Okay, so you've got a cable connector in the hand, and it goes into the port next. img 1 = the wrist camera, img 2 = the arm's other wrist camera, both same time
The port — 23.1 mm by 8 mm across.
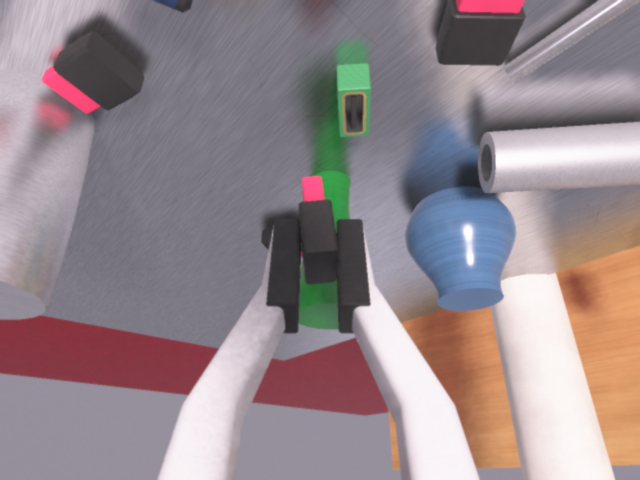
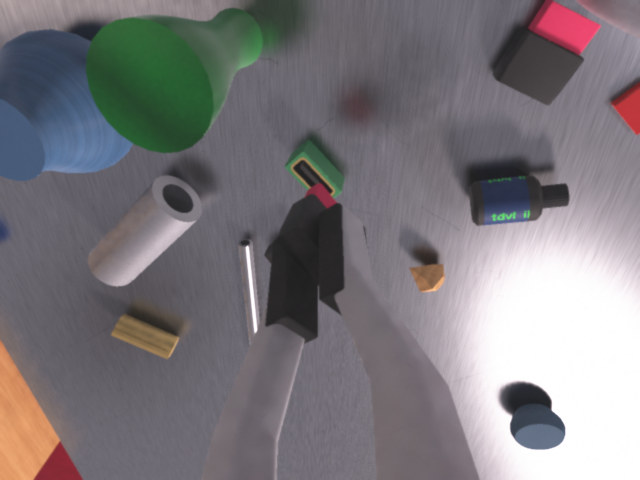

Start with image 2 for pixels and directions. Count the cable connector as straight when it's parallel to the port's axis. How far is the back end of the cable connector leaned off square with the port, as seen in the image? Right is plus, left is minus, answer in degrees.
-2.9°
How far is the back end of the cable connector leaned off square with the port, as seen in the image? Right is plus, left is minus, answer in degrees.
-2.9°
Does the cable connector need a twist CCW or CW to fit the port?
It needs a 4.4° twist CCW.
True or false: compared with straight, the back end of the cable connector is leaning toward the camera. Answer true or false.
false
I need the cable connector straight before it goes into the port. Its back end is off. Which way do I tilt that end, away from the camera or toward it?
Toward the camera.
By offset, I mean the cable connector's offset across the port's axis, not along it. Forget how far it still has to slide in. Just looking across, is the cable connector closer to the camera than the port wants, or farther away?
closer
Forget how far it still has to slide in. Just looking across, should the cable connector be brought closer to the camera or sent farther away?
farther away
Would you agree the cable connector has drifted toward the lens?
Yes
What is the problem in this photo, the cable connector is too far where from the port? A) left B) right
B
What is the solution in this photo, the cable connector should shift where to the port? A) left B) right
A
